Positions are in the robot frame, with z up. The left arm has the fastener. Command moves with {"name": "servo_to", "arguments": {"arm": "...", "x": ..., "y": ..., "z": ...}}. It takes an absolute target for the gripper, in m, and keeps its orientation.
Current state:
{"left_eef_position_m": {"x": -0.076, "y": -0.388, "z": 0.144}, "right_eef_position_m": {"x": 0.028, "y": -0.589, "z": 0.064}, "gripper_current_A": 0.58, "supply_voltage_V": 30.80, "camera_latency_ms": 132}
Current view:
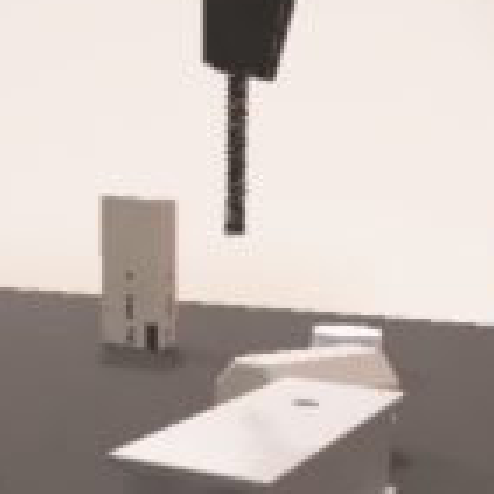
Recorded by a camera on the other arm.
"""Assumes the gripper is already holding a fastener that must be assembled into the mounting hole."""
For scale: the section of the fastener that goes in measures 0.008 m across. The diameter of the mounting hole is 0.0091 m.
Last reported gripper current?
0.58 A
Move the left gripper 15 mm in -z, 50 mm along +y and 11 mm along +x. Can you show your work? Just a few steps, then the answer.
Now at {"x": -0.076, "y": -0.388, "z": 0.144}
Move by {"x": 0.011, "y": 0.050, "z": -0.015}
x: -0.076 + 0.011 = -0.065
y: -0.388 + 0.050 = -0.338
z: 0.144 - 0.015 = 0.129
So: {"name": "servo_to", "arguments": {"arm": "left", "x": -0.065, "y": -0.338, "z": 0.129}}
